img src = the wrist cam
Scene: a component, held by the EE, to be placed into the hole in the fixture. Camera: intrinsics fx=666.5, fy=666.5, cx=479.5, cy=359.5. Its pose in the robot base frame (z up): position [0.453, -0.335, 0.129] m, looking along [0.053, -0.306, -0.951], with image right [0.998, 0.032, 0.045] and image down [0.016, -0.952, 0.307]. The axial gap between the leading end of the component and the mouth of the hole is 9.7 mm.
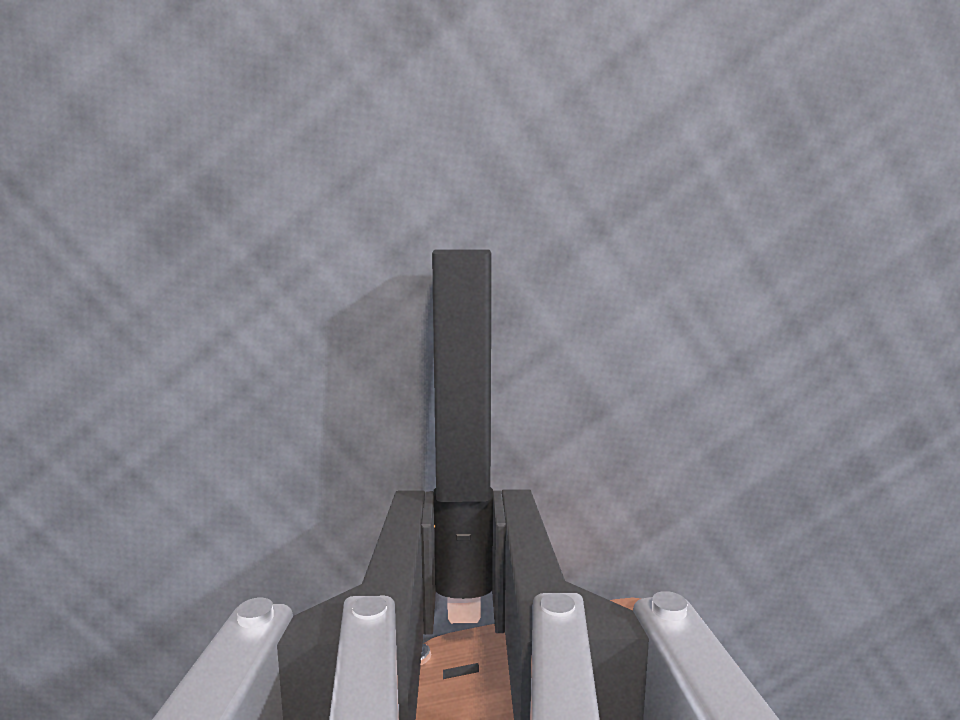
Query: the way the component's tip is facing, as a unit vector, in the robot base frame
[0.03, -1.00, 0.07]

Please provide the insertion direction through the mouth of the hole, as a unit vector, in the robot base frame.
[0.23, -0.97, 0.00]

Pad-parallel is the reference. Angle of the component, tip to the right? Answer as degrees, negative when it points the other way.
0

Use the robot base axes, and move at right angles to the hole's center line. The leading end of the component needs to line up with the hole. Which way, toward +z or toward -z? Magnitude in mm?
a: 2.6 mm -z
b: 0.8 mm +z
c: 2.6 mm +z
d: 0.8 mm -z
c

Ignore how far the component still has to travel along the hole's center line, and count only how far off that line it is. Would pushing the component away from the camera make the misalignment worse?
Yes

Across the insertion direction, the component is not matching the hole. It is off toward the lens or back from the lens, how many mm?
Back from the lens, 2.1 mm.

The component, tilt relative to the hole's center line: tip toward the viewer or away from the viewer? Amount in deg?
2° toward

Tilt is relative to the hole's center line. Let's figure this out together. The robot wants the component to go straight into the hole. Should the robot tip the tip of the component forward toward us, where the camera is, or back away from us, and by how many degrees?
Back away from us, 2 degrees.

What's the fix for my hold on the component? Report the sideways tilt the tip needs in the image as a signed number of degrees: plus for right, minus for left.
12°
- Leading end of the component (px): (464, 620)
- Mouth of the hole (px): (461, 670)
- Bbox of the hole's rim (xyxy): [443, 662, 479, 679]
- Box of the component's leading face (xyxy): [450, 618, 477, 623]
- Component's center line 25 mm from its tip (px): (463, 507)
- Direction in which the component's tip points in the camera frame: [0.00, 0.97, 0.24]
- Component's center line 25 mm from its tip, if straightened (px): (436, 515)
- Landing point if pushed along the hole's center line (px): (473, 658)
